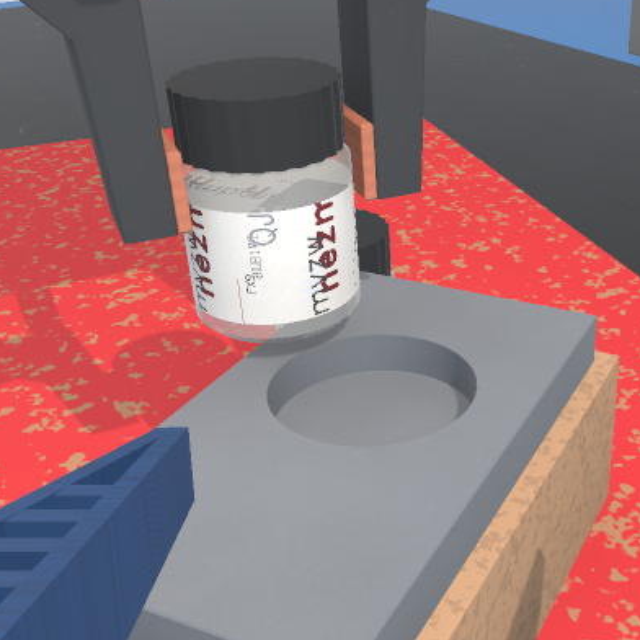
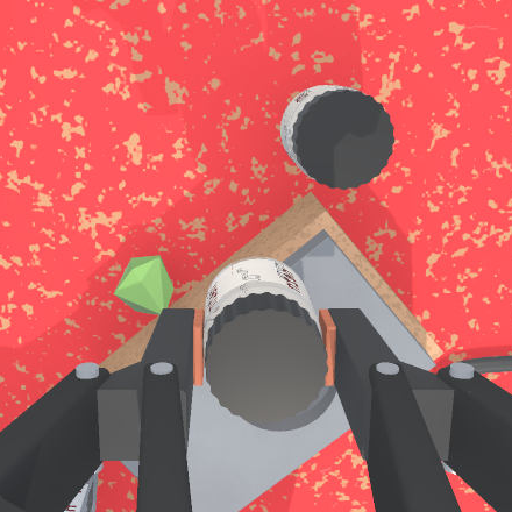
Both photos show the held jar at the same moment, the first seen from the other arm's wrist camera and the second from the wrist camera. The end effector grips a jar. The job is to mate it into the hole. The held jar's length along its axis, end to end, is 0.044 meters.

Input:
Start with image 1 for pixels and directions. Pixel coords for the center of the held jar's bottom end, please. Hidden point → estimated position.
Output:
(280, 308)

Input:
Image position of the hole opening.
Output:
(372, 385)

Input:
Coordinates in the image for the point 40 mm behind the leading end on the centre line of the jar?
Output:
(256, 102)

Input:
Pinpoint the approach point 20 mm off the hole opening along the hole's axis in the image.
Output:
(366, 283)

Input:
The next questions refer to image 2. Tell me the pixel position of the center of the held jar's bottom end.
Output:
(256, 303)

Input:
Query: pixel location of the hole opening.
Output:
(280, 379)

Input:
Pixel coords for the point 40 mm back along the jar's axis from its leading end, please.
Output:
(265, 359)

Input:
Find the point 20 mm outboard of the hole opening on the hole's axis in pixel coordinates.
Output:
(286, 410)

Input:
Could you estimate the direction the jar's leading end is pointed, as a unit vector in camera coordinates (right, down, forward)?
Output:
[0.00, -0.23, 0.97]

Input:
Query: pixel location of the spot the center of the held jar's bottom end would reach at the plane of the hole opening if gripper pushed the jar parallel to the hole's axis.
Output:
(255, 298)

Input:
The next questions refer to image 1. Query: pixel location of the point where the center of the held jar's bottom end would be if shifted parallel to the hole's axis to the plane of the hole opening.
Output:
(282, 329)

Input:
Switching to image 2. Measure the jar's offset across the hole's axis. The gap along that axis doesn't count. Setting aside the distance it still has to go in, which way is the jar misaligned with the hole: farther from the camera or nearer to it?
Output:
Nearer

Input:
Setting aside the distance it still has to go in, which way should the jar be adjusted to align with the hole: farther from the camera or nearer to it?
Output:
Farther

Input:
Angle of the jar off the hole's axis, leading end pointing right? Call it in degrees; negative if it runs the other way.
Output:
0

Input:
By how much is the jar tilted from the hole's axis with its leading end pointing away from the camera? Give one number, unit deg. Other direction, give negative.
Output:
0

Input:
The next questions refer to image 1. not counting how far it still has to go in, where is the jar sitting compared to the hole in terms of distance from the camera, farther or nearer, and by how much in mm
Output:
farther, 23.8 mm

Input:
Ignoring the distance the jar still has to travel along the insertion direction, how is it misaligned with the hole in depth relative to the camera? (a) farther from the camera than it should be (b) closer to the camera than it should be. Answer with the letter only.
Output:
a
